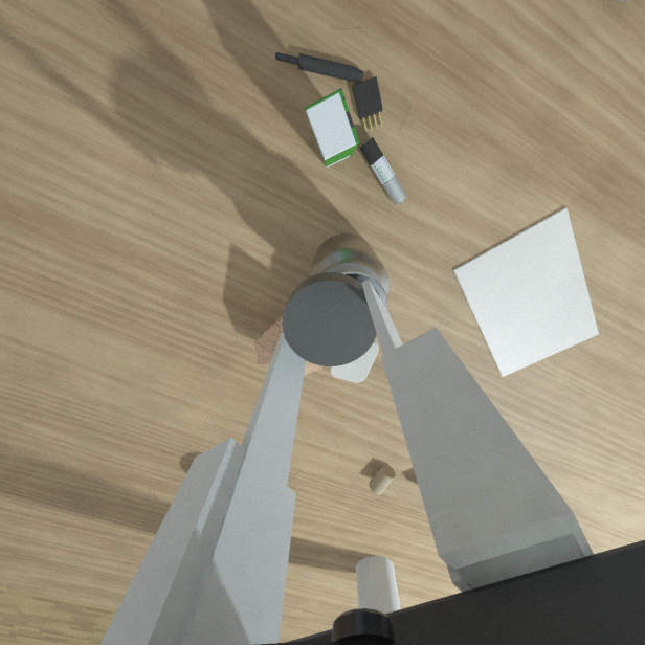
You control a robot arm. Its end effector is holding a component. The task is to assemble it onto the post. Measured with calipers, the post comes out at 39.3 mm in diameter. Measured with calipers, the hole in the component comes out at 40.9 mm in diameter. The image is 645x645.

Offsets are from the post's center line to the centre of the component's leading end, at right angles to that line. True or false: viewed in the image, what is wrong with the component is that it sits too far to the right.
False
